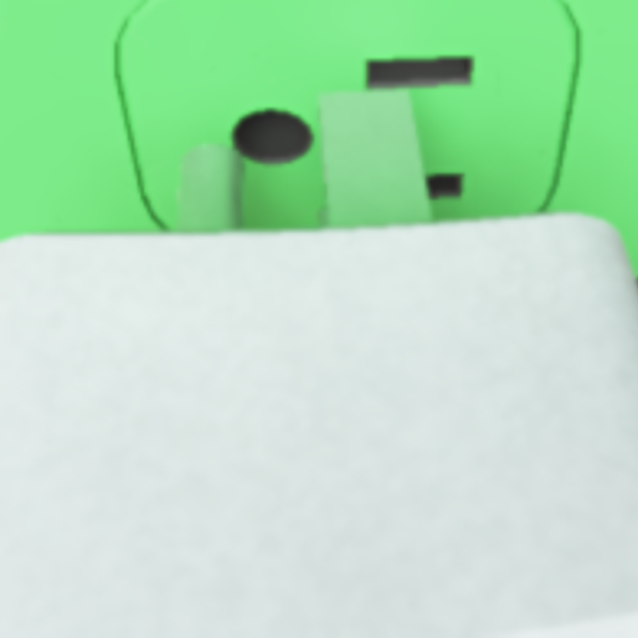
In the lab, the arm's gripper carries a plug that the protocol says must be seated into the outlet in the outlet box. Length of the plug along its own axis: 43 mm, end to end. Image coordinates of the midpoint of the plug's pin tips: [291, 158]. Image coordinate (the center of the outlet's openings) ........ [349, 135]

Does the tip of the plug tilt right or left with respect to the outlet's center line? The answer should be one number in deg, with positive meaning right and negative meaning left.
-3
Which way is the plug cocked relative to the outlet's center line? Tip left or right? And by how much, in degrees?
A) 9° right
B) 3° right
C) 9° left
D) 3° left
D
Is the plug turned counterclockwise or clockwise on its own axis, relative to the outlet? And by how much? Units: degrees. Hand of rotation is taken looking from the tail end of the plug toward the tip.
2° clockwise
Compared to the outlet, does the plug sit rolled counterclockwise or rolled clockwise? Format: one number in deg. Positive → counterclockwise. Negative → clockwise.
-2
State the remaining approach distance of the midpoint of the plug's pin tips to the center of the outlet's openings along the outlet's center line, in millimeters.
2 mm
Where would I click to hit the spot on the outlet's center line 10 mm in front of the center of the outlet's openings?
[353, 238]
